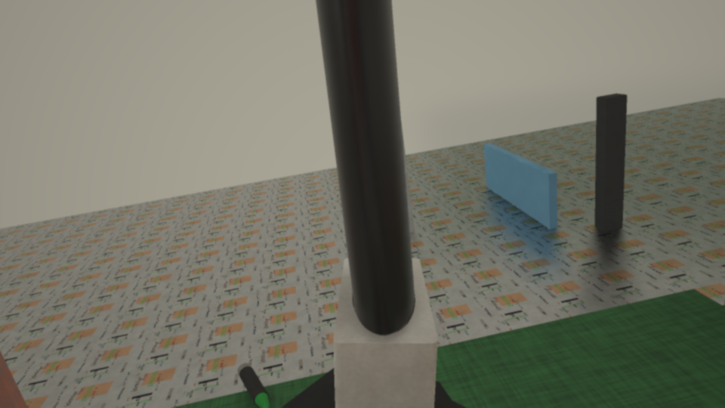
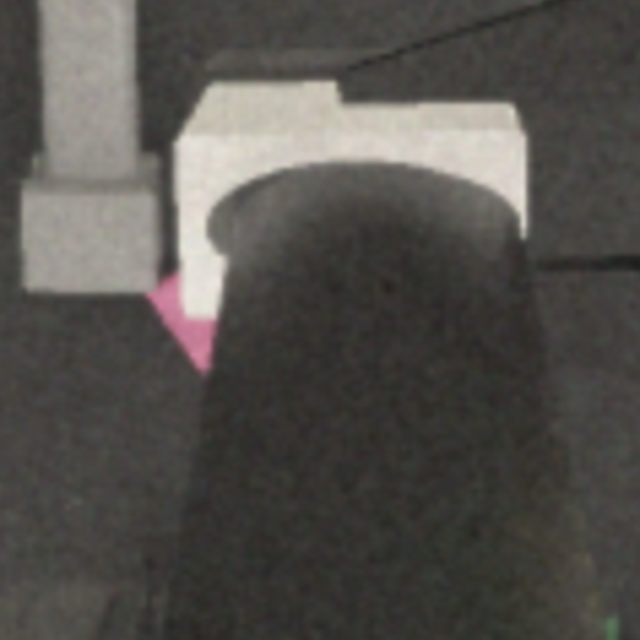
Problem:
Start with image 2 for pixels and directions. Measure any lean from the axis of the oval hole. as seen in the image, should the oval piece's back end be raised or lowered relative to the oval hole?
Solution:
it should be raised.
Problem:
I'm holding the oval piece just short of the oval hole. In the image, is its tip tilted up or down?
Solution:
Up
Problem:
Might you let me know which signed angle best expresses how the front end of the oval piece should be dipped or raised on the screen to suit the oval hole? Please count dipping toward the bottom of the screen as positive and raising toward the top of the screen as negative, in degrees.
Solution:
+5.7°
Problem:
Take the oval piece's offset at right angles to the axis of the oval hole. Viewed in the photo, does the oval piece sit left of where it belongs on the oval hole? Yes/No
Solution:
No
